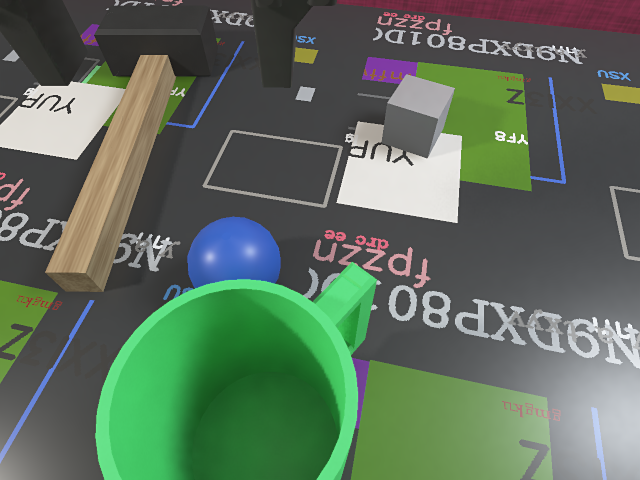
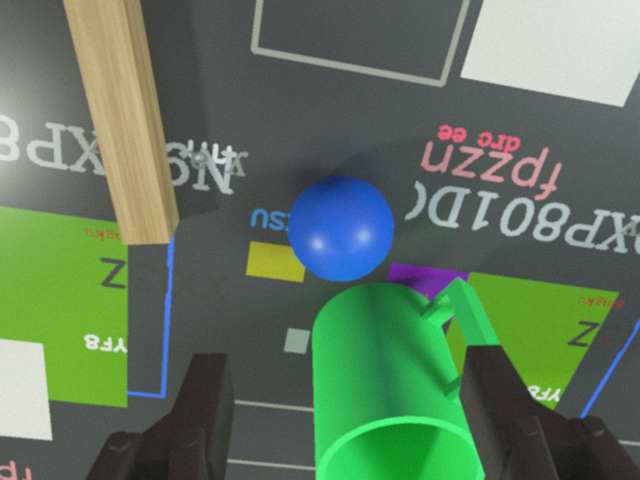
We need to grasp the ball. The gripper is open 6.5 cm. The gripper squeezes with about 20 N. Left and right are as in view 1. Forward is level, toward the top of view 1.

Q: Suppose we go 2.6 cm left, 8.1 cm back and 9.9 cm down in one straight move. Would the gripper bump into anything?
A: Yes
